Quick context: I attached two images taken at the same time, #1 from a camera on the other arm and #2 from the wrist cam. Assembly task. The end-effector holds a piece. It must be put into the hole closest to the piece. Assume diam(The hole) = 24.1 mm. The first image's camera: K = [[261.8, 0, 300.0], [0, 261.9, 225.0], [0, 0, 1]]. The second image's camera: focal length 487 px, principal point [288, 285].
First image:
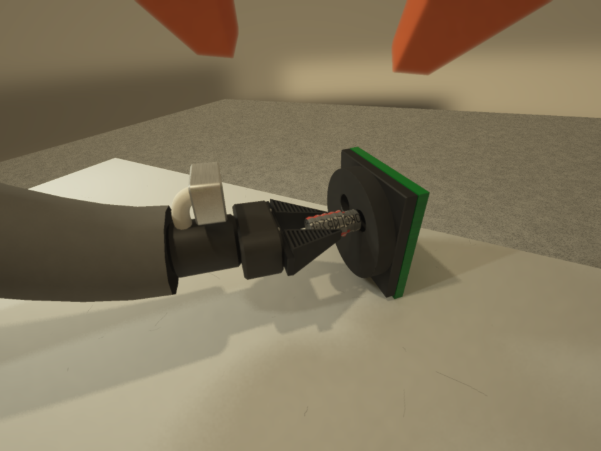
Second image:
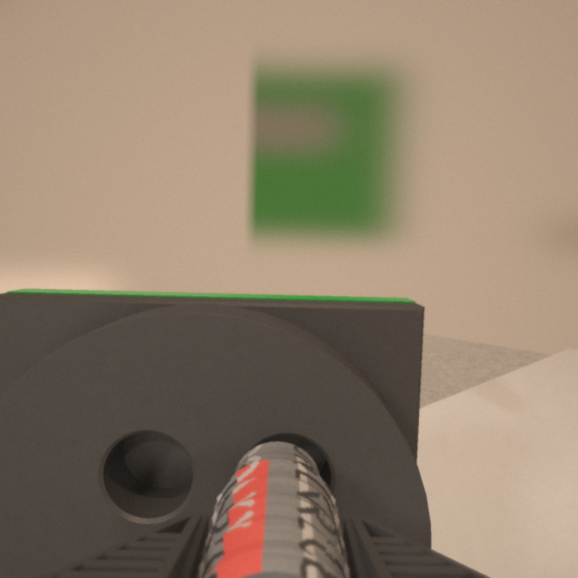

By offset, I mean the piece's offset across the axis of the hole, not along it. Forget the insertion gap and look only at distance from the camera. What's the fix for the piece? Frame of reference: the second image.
Move it away from the camera.
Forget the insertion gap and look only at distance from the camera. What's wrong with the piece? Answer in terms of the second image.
Too close to the camera.
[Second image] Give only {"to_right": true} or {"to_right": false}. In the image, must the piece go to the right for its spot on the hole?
{"to_right": true}
